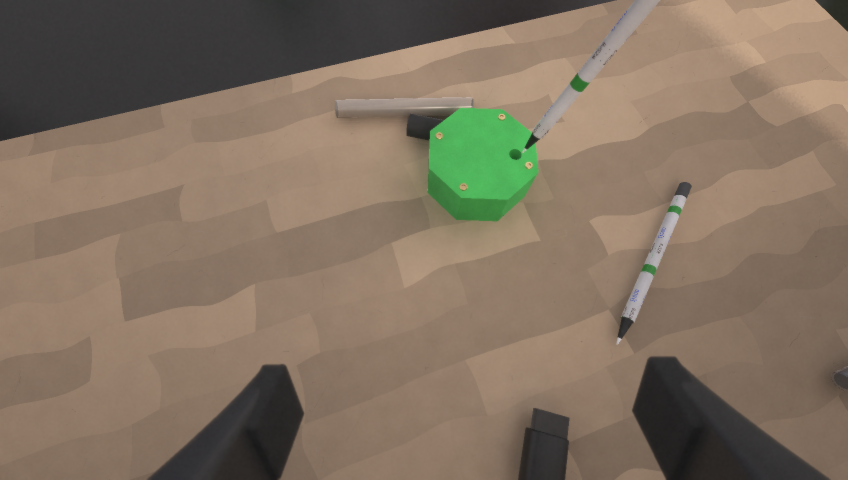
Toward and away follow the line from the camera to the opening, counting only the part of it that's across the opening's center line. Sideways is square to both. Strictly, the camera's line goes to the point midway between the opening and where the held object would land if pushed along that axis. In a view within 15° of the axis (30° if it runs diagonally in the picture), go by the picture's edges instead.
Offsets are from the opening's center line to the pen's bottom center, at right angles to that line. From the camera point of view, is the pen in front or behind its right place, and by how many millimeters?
In front, 4 mm

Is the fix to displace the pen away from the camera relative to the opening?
Yes

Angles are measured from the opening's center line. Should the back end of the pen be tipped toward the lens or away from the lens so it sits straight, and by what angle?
Toward the lens, 11°

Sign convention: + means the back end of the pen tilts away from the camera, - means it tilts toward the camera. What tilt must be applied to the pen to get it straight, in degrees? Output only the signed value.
-11

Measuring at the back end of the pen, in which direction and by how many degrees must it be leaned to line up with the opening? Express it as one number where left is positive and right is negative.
+12°

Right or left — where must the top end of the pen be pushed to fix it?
It must be pushed to the left.

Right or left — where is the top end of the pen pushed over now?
It is pushed over to the right.

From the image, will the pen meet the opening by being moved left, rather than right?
Yes
